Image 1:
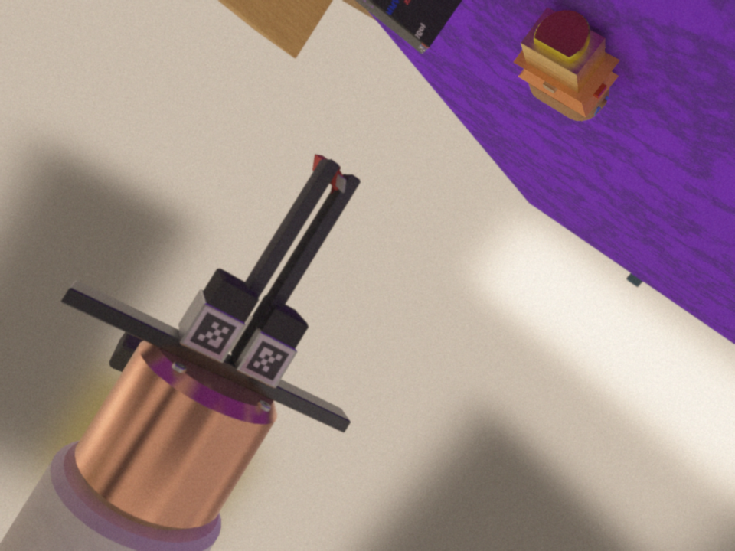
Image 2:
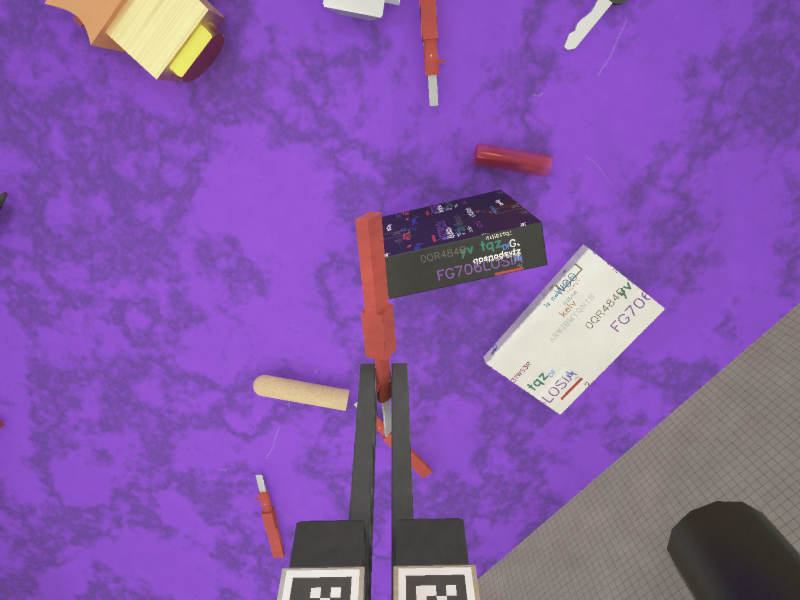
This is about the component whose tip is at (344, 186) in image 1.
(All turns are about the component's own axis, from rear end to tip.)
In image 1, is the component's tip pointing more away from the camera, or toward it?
toward

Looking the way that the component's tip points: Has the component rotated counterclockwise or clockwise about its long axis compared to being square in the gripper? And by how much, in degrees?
clockwise, 26°

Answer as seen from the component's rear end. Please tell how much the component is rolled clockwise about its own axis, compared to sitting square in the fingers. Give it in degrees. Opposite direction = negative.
26

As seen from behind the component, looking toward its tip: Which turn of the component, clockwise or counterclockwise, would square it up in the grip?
counterclockwise
